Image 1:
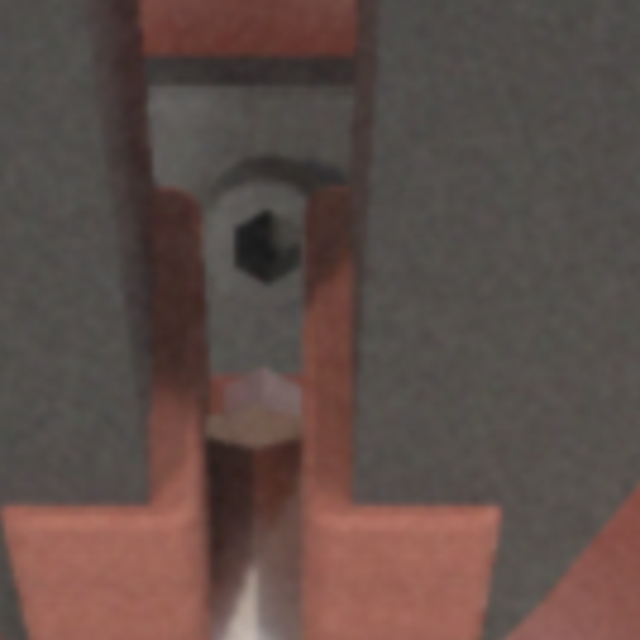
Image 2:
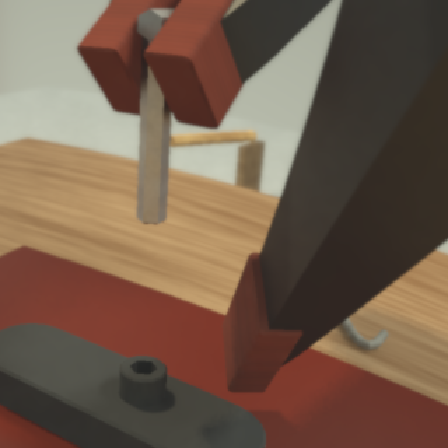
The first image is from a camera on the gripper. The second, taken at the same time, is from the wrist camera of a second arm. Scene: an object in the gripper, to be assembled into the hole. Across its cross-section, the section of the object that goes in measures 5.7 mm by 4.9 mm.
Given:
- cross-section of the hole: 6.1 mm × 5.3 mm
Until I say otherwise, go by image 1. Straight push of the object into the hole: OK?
Yes. It's lined up and straight, so guide it straight in.
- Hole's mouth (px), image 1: (267,247)
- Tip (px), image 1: (262,405)
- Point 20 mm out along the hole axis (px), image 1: (265,334)
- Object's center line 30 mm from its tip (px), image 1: (258,597)
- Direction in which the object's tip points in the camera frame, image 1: [0.00, -0.52, 0.85]
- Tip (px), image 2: (151,220)
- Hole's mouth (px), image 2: (143,367)
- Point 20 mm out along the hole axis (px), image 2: (148,284)
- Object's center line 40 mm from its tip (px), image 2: (159,11)
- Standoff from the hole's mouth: 34 mm
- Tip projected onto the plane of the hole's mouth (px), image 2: (143,367)
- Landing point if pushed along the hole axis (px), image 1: (266,247)
